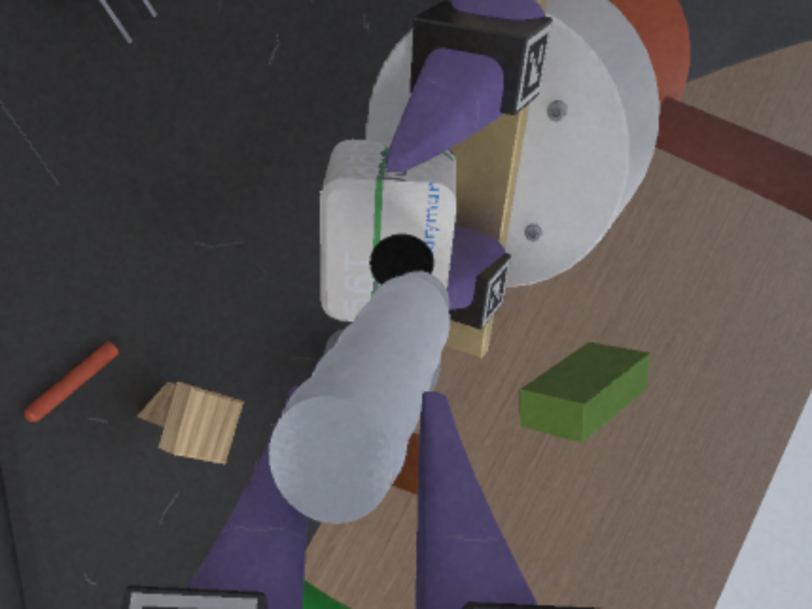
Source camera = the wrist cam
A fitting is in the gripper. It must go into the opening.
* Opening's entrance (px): (401, 263)
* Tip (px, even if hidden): (418, 302)
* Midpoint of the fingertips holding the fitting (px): (368, 392)
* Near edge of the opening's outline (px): (403, 233)
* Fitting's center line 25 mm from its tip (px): (400, 334)
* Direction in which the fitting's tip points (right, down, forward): [0.22, -0.44, 0.87]
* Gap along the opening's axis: 18.7 mm
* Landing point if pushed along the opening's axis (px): (421, 257)
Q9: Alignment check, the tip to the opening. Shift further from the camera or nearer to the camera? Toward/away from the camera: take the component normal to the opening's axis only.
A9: Further
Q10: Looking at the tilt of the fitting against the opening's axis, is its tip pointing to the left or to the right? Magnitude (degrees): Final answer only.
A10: Right, 7 degrees
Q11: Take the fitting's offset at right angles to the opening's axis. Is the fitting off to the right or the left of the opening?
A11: It's off to the right.
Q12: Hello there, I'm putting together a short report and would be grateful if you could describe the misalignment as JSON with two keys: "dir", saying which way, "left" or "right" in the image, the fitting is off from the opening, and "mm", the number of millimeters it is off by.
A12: {"dir": "right", "mm": 4.4}
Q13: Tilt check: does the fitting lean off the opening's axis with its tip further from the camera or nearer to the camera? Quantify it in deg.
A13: Further, 18 degrees
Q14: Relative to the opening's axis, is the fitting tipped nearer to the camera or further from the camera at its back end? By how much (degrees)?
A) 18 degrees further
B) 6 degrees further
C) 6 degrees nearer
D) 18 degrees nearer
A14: D
